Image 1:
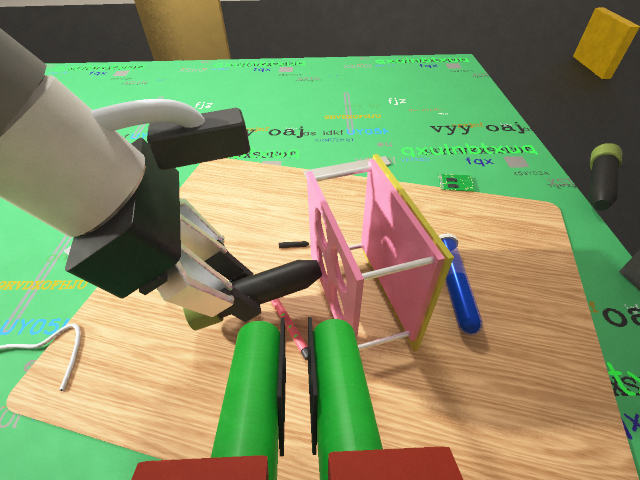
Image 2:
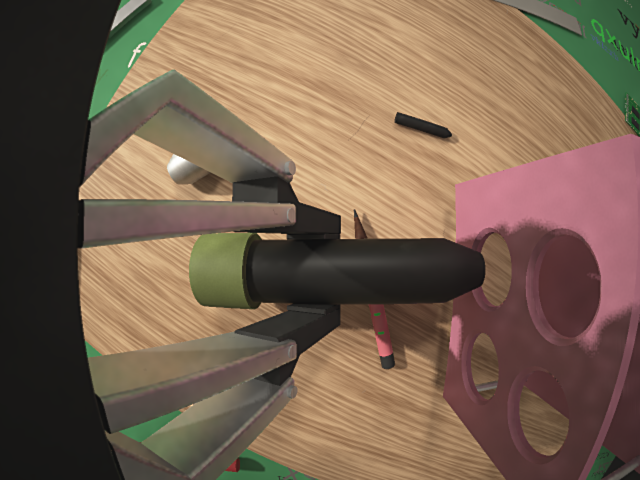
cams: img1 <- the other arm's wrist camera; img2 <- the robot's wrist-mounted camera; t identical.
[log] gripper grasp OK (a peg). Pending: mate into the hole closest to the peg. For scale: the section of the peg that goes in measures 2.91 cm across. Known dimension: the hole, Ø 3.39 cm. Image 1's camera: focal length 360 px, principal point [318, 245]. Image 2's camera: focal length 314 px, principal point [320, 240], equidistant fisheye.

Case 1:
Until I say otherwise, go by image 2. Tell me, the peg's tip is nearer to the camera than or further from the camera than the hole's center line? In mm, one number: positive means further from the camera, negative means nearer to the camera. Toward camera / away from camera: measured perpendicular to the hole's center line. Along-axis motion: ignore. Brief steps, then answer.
Image 2: tip at [478, 269], hole at [488, 269]
Image 1: tip at [319, 268], hole at [321, 264]
Let g be the gap along the axis, d the offset away from image 2's camera, and s the offset downward in image 2
s ≈ -0.3 mm
In image 2 it looks 4.4 mm out along the axis: 0.85 g + 0.52 d = 4.4
In image 1 it looks 3.1 mm across the axis (down is positive): 0.73 d + 0.68 s = 3.1
Solving: g = 2.4 mm, d = 4.5 mm
Answer: 4.5
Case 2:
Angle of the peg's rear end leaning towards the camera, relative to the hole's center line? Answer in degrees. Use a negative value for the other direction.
-8
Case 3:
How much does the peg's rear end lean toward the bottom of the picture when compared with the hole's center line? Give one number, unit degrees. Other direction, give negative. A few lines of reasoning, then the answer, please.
Tip at [478, 269]
50 mm back along its center line: [372, 271]
If it were straight, that would be at [374, 272]
The difference has a component of 1.0 px toward the top of the picture
At about 2.31 px/mm, that's 1.0 / 2.31 = 0.4 mm
Its rear end leans asin(0.4 / 50) = 0° that way
Answer: 0
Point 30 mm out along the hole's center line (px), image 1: [291, 271]
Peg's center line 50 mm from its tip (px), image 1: [270, 284]
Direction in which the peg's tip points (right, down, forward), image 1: [0.94, -0.32, 0.09]
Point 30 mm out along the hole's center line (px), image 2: [428, 272]
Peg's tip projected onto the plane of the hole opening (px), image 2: [483, 269]
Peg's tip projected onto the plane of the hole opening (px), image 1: [321, 267]
